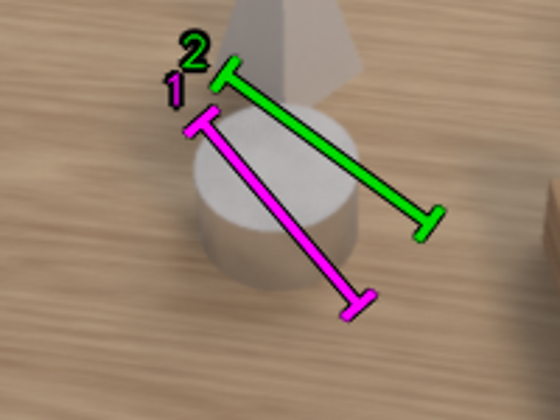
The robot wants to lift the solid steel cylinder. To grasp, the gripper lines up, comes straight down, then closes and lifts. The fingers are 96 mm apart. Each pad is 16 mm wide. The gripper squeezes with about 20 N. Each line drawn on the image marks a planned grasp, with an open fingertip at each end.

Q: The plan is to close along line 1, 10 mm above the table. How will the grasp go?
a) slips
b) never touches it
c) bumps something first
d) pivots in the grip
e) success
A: e
